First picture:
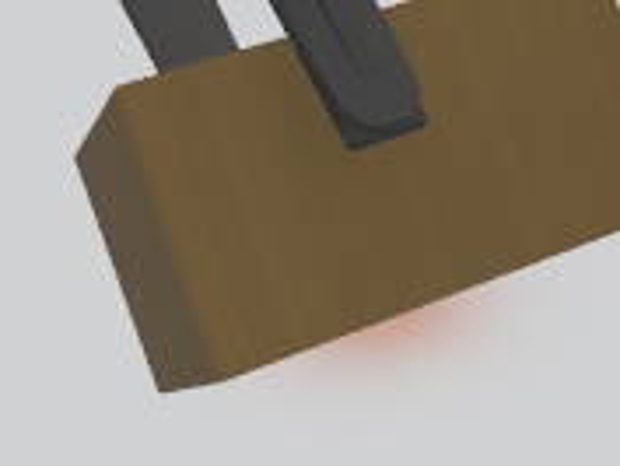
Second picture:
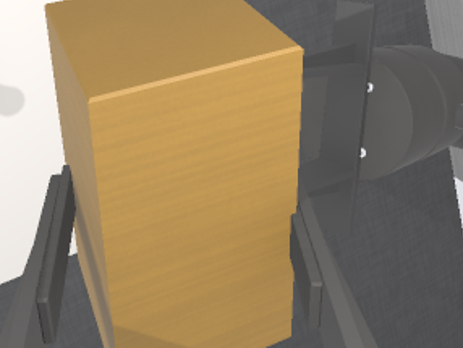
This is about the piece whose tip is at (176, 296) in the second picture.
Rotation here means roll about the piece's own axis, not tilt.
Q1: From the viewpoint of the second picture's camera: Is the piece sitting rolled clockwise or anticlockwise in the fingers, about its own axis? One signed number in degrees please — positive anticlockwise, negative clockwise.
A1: 19.4

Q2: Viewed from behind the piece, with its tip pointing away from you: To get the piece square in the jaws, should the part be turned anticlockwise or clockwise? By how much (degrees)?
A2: Clockwise, 19.4°

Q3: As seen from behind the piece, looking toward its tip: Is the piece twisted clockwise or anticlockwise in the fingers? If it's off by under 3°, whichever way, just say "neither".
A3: Anticlockwise

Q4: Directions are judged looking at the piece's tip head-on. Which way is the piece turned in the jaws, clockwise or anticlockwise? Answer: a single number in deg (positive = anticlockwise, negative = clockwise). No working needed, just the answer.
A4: -19.4
